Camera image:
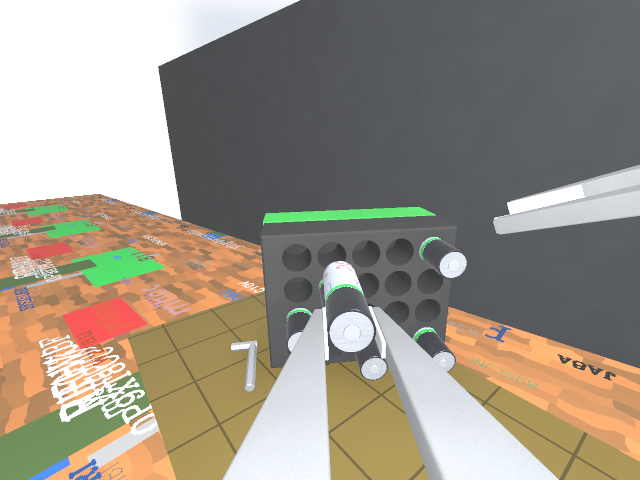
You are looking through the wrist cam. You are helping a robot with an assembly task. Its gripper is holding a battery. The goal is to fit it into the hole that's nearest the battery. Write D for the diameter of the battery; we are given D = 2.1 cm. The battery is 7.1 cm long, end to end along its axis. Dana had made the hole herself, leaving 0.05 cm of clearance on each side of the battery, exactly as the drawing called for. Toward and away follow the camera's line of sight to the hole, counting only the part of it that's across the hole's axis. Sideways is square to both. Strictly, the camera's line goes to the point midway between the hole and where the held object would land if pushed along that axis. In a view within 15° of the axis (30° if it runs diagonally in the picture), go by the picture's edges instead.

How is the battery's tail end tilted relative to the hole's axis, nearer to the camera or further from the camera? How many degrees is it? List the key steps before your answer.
If it were straight, the battery would be seen about 25° from end-on
It's seen about 20° from end-on
Its tail end leans 25 - 20 = 5° nearer to the camera, so its tip points further from the camera
Final answer: Nearer, 5°
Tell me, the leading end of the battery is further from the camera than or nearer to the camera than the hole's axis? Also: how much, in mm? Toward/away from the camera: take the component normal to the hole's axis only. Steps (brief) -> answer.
Tip at (339, 276), hole at (331, 256)
Gap along the axis ≈ 35.9 mm
Pushed straight in, it lands at (331, 257)
Its miss has a component of 1.4 px further from the camera
Scale that way ≈ 1.24 px/mm
Offset = 1.4 / 1.24 = 1.1 mm
Final answer: Further, 1.1 mm
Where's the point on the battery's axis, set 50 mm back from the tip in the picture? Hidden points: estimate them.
(347, 311)
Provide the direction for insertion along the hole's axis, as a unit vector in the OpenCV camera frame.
[-0.10, -0.29, 0.95]
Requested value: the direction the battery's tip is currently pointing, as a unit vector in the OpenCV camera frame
[-0.01, -0.23, 0.97]
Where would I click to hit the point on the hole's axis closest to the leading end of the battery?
(339, 274)
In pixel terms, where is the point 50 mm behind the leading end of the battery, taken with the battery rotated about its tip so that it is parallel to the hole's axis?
(355, 316)
